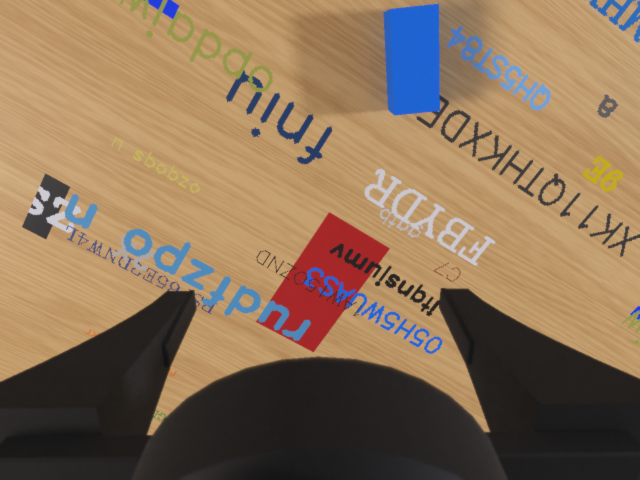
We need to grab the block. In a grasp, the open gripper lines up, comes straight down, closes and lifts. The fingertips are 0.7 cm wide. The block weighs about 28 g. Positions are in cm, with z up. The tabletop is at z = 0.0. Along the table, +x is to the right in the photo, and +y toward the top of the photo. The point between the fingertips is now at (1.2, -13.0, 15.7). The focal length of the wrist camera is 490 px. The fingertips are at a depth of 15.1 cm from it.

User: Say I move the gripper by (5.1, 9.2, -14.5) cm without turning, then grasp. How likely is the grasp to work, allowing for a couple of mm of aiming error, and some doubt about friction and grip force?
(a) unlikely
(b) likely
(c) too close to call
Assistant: b
